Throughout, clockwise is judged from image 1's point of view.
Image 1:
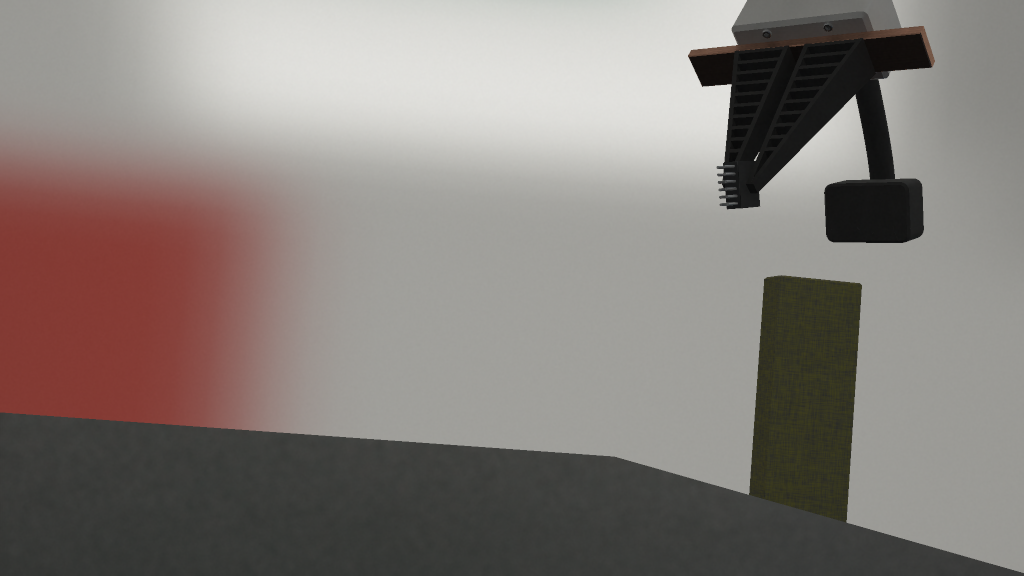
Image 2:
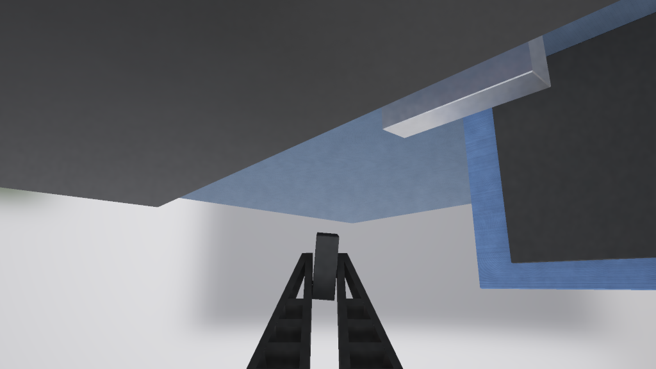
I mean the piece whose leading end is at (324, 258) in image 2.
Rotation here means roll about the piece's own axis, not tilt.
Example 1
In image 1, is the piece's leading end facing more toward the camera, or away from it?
toward
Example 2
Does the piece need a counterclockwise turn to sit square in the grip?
no
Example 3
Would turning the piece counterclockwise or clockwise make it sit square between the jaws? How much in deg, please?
clockwise, 4.3°
